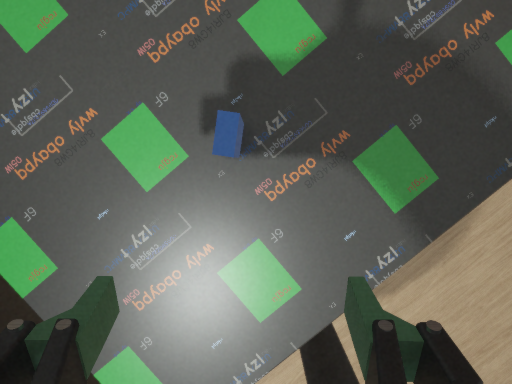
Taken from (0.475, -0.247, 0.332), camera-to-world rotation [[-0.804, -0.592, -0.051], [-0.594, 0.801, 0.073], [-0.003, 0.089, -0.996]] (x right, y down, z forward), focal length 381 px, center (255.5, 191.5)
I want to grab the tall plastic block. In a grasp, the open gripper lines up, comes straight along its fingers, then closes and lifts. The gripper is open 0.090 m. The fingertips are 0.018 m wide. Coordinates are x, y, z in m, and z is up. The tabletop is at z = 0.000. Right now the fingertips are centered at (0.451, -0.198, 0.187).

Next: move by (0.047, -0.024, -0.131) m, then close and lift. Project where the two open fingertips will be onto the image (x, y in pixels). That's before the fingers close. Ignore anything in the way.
(148, 166) and (273, 167)

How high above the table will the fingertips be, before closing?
0.056 m

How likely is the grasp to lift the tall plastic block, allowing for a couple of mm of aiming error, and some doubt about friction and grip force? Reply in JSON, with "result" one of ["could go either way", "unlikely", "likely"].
{"result": "unlikely"}
